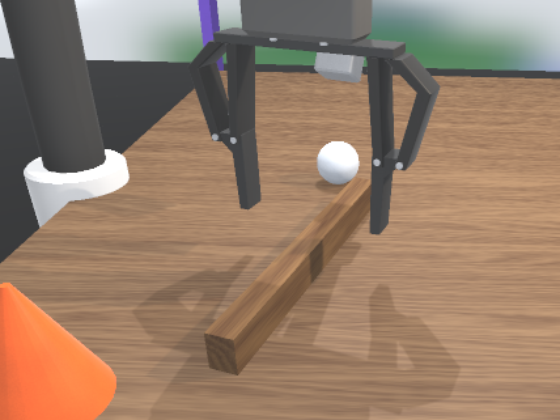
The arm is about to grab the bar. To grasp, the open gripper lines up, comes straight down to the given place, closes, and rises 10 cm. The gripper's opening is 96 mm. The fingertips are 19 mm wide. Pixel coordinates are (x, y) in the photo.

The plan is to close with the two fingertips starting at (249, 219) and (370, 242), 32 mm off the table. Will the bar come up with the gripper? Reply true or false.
false
